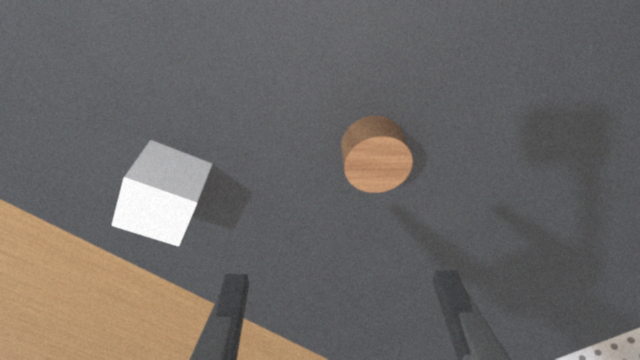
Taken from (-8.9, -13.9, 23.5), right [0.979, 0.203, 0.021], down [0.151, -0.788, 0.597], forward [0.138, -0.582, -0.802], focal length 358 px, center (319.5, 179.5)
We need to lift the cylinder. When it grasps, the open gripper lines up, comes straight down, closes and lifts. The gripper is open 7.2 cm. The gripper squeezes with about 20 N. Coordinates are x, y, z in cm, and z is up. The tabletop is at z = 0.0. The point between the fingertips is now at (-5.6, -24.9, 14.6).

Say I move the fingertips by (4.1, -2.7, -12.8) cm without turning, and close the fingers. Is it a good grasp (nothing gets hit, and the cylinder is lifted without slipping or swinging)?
Yes
